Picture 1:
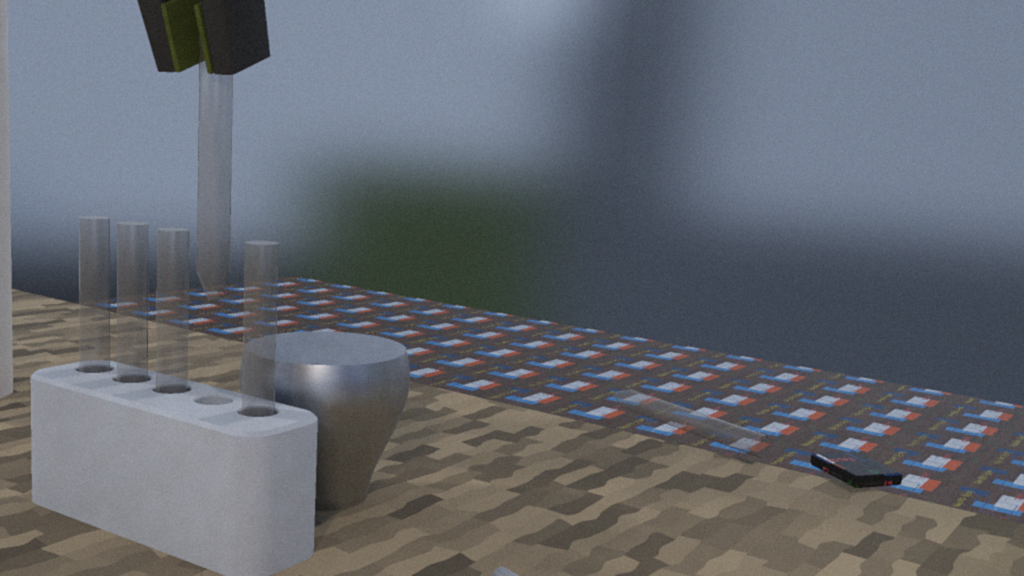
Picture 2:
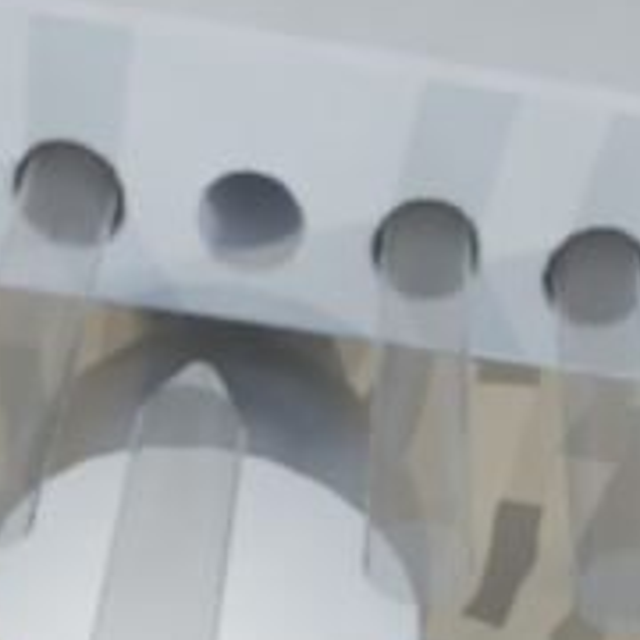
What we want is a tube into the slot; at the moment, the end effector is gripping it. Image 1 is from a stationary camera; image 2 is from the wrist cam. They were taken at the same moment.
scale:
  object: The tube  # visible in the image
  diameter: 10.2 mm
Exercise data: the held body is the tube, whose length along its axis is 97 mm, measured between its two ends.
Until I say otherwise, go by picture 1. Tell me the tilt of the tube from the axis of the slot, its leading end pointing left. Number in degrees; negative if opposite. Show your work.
Leading end at (212, 300)
50 mm back along its center line: (215, 141)
If it were straight, that would be at (215, 141)
The difference has a component of 0.0 px left
At about 3.34 px/mm, that's 0.0 / 3.34 = 0.0 mm
Its tail end leans asin(0.0 / 50) = 0° that way
So: 0
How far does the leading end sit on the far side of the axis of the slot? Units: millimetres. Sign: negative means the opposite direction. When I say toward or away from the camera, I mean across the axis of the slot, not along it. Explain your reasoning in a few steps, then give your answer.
Picture 1: leading end at (212, 300), slot at (213, 399)
Picture 2: leading end at (201, 373), slot at (249, 224)
Let g be the gap along the axis, d the offset away from picture 1's camera, and s the offset to the right in picture 1
s ≈ -0.8 mm
In picture 1 it looks 31.4 mm out along the axis: 0.97 g + 0.26 d = 31.4
In picture 2 it looks -2.4 mm across the axis (right is positive): 0.78 d - 0.62 s = -2.4
Solving: g = 33.4 mm, d = -3.7 mm
So: -3.7
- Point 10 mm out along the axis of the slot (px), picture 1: (214, 369)
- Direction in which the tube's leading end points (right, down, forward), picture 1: [-0.06, 0.99, 0.16]
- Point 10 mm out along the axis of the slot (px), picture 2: (242, 273)
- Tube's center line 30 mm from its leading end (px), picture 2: (165, 579)
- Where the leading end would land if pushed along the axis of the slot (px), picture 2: (232, 195)
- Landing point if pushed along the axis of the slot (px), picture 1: (211, 402)
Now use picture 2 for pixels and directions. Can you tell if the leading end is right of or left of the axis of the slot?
Left
